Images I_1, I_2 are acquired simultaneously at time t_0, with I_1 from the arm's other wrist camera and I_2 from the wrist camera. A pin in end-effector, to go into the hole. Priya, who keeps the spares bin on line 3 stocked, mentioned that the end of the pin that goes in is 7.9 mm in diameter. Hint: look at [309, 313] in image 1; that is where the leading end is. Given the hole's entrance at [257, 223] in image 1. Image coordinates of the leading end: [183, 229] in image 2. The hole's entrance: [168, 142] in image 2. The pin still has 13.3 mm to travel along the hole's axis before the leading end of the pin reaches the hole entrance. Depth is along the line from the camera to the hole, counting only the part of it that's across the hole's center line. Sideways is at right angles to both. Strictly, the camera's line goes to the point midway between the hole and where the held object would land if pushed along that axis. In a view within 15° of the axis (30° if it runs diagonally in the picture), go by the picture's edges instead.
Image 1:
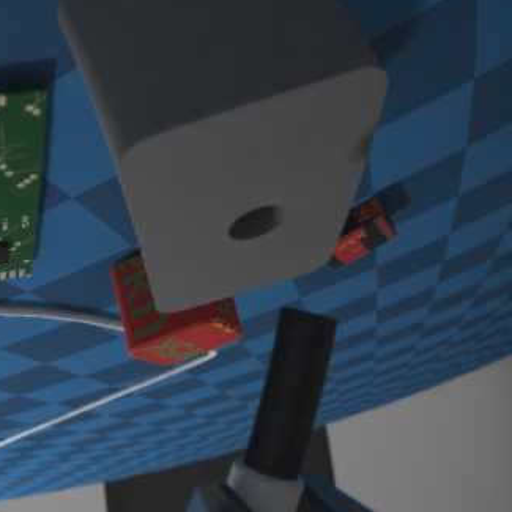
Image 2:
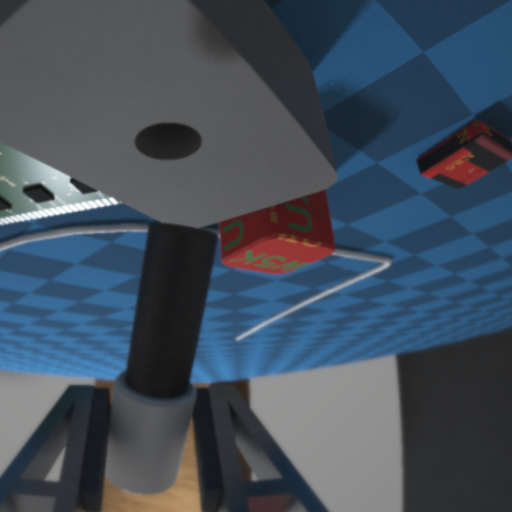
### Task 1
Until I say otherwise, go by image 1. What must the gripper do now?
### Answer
Tilt the pin's rear end 30° right and 12° closer to the camera, pivoting on its leading end. Move the pin 3 mm left. Then push it straight in.
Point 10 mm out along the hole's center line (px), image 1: [281, 296]
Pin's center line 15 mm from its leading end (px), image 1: [280, 438]
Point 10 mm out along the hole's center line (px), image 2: [169, 212]
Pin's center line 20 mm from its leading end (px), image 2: [155, 389]
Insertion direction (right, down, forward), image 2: [0.00, -0.92, 0.38]
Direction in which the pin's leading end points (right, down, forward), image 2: [0.16, -0.98, -0.14]
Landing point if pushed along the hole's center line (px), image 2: [180, 131]
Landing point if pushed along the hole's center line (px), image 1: [275, 214]
